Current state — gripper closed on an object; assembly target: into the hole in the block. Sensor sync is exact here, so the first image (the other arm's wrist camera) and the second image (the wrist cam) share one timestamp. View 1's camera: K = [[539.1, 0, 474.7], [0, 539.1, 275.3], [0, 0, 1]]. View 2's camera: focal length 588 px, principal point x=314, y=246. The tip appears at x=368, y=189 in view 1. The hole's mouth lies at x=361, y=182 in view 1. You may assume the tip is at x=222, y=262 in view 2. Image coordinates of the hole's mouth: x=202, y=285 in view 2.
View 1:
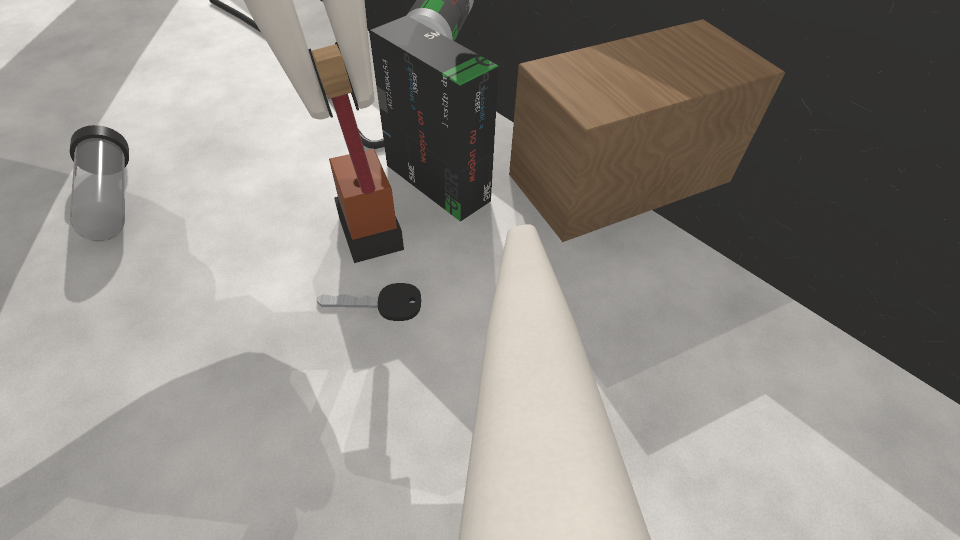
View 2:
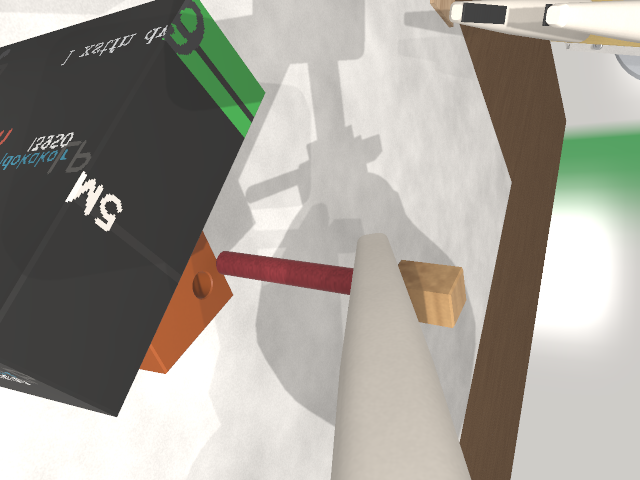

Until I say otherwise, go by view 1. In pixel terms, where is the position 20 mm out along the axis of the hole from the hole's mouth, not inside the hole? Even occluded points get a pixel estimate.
x=355, y=151

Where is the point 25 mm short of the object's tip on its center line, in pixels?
x=356, y=151

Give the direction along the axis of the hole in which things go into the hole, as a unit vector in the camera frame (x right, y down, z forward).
[-0.02, 0.63, 0.77]

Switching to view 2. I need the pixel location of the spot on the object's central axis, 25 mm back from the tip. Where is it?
x=288, y=272

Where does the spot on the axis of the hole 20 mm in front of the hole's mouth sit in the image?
x=253, y=288

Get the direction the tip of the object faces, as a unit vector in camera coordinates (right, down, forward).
[-0.86, -0.10, 0.50]

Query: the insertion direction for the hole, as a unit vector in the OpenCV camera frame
[-0.84, -0.02, 0.54]

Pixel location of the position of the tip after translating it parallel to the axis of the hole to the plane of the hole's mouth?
x=218, y=262

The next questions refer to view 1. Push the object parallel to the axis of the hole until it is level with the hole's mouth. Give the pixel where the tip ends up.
x=369, y=192

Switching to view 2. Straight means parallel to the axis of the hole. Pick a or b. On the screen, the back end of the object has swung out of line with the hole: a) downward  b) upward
a

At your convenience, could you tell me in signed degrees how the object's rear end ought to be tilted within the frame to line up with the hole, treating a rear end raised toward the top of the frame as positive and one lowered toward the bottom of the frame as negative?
+5°

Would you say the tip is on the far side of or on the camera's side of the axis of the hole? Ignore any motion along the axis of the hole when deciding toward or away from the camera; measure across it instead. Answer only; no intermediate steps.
far side

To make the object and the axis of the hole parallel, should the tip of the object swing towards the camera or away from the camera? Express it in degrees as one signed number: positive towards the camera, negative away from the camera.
-3

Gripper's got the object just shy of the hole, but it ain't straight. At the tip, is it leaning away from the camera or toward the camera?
Toward

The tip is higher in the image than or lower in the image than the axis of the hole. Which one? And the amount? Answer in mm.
7.4 mm higher

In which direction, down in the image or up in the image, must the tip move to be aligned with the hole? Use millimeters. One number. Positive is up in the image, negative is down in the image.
-7.4
